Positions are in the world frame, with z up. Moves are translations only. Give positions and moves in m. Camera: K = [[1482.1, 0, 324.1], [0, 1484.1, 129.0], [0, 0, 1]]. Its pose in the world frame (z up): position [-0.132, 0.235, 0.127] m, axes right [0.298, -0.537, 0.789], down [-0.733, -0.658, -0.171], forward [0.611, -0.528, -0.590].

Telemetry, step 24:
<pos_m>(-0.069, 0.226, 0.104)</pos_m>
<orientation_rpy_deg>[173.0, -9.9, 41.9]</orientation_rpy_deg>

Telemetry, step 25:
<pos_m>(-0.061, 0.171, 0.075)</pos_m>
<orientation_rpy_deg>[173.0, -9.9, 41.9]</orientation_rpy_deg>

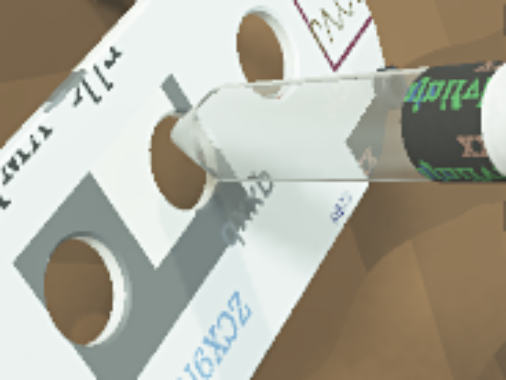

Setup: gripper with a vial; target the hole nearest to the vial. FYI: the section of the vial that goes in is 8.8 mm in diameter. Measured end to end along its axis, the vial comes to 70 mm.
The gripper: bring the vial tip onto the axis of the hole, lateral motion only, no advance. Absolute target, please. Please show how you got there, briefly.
Now at (-0.061, 0.171, 0.075)
Move by (0.001, -0.004, 0.000)
x: -0.061 + 0.001 = -0.060
y: 0.171 - 0.004 = 0.167
z: 0.075 + 0.000 = 0.075
=> (-0.060, 0.167, 0.075)
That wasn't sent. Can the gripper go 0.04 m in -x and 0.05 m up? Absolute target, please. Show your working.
Now at (-0.061, 0.171, 0.075)
Move by (-0.040, 0.000, 0.050)
x: -0.061 - 0.040 = -0.101
y: 0.171 + 0.000 = 0.171
z: 0.075 + 0.050 = 0.125
=> (-0.101, 0.171, 0.125)
